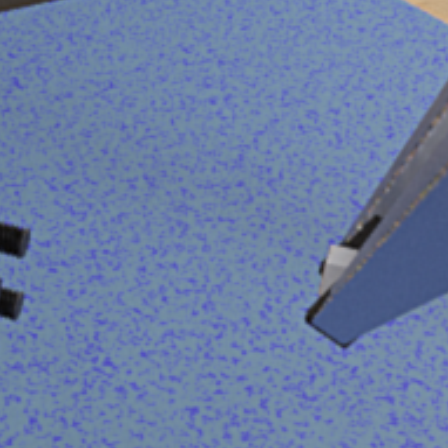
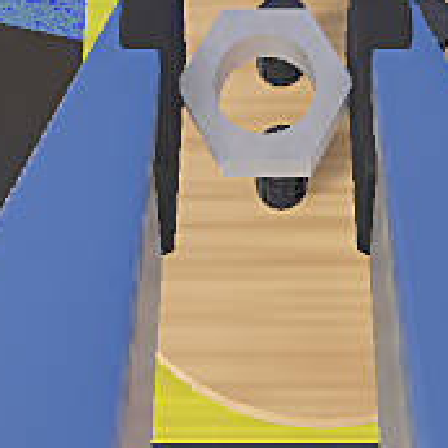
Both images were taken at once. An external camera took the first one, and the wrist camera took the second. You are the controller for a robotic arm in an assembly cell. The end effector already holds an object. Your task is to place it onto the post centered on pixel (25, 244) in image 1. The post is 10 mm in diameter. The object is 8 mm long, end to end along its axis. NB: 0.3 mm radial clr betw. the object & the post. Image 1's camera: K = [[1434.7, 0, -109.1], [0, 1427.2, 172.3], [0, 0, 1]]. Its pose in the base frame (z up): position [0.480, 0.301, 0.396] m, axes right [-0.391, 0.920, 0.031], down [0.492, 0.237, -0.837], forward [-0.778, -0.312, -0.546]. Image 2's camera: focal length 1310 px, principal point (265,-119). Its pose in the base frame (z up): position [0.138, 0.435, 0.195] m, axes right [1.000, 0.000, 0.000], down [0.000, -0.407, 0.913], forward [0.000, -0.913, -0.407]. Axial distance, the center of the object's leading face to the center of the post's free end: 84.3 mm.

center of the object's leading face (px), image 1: (322,276)
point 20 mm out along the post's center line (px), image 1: (90,261)
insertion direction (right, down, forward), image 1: [-0.92, -0.24, 0.31]
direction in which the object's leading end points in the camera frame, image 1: [-0.93, -0.22, 0.29]
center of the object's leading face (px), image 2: (267,104)
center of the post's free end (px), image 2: (282,151)
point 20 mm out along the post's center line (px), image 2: (284,123)
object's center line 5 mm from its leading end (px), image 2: (265,91)
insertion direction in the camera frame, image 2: [0.00, 0.41, 0.91]
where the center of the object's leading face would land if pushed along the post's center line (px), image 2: (266,231)
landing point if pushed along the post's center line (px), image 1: (32,202)

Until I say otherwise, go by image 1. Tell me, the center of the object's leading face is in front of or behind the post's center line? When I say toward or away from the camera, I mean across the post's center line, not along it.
in front

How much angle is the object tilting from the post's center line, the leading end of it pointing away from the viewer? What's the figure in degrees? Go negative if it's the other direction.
-1.6
